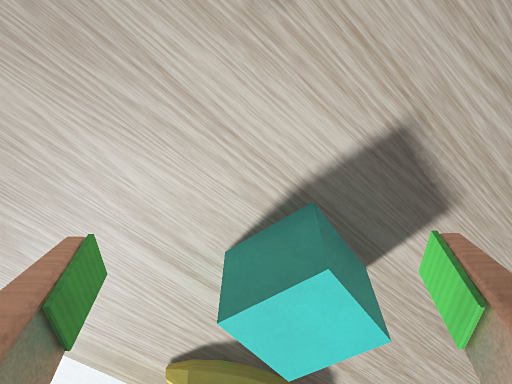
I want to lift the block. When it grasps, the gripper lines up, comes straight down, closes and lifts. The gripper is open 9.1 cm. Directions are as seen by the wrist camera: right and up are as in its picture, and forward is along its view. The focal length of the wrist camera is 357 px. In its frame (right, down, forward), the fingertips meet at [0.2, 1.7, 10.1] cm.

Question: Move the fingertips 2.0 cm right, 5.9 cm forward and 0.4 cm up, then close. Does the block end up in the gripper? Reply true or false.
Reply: false

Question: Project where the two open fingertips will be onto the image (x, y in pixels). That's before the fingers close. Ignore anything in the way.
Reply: [203, 221] and [406, 219]
